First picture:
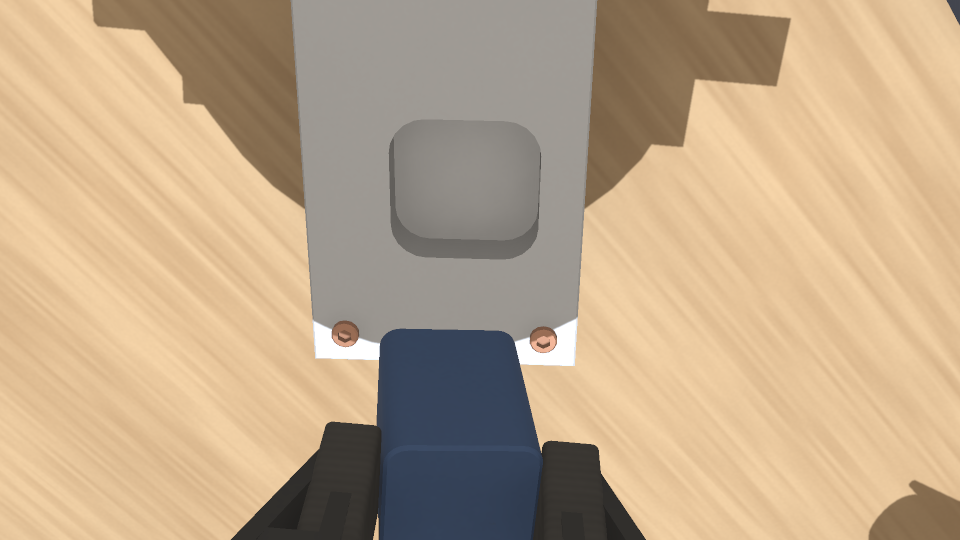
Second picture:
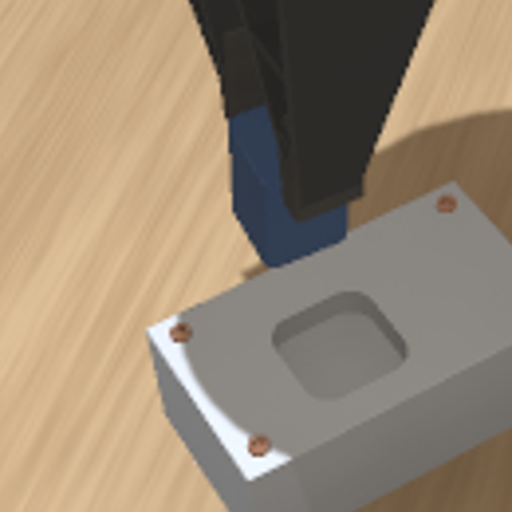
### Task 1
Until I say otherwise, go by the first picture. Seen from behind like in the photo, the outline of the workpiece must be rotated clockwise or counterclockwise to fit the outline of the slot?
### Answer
counterclockwise
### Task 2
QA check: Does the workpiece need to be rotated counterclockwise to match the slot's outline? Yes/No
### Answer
Yes
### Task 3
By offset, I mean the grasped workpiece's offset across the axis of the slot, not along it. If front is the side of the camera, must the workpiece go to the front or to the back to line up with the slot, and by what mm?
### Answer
To the front, 8 mm.
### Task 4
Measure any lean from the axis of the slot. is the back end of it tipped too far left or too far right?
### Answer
right
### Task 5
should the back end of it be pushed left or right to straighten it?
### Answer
left
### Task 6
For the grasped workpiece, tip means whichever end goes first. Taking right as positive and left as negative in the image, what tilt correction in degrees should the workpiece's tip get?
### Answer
7.7°
